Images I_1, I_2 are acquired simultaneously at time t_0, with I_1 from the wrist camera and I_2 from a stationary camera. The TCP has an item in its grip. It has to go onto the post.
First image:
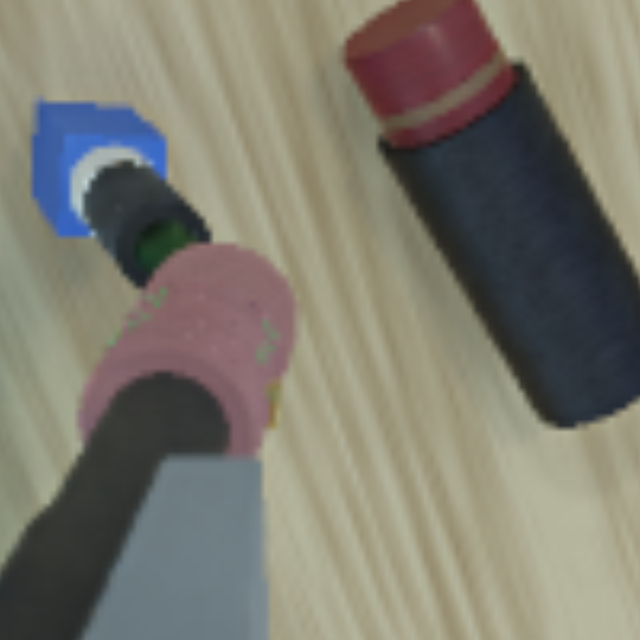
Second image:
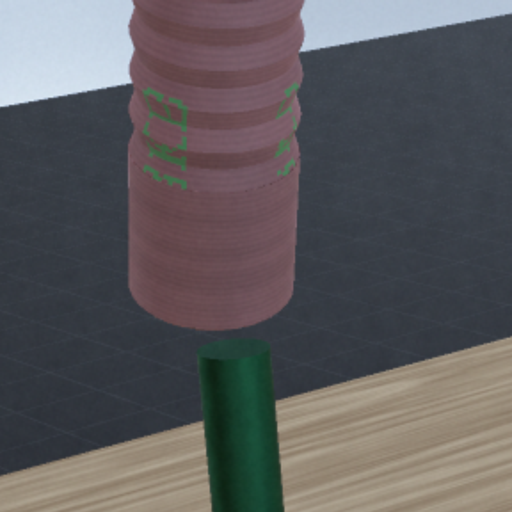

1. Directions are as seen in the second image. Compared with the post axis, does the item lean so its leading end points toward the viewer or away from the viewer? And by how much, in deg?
Away, 19 degrees

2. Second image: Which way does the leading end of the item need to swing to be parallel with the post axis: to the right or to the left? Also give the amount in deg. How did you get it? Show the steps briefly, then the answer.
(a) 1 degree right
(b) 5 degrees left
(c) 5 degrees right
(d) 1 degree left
Leading end at (211, 285)
20 mm back along its center line: (215, 93)
If it were straight, that would be at (191, 69)
The difference has a component of 21.9 px to the right
At about 11.35 px/mm, that's 21.9 / 11.35 = 1.9 mm
Its back end leans asin(1.9 / 20) = 5° that way, so its leading end points to the left
So: c

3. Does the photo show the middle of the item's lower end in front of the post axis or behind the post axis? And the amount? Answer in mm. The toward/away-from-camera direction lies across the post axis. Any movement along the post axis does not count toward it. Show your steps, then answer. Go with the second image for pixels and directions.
The second image: leading end at (211, 285), post at (233, 348)
The first image: leading end at (220, 317), post at (223, 317)
Let g be the gap along the axis, d the offset away from the second image's camera, and s the offset to the right in the second image
s ≈ -1.5 mm
In the second image it looks 6.0 mm out along the axis: 0.96 g + 0.27 d = 6.0
In the first image it looks -0.2 mm across the axis (right is positive): 0.66 d - 0.75 s = -0.2
Solving: g = 6.8 mm, d = -2.0 mm
So: In front, 2.0 mm
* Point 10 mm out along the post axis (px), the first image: (245, 343)
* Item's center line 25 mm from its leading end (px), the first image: (180, 403)
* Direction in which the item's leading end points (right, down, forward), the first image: [0.00, -0.31, 0.95]
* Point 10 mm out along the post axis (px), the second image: (224, 245)
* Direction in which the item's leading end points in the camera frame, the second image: [-0.07, 0.79, 0.61]
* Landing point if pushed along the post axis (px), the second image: (217, 356)
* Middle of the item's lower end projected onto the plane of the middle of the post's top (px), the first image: (206, 300)

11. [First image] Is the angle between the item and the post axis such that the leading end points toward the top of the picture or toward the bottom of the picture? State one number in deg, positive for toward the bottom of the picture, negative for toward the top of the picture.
-1
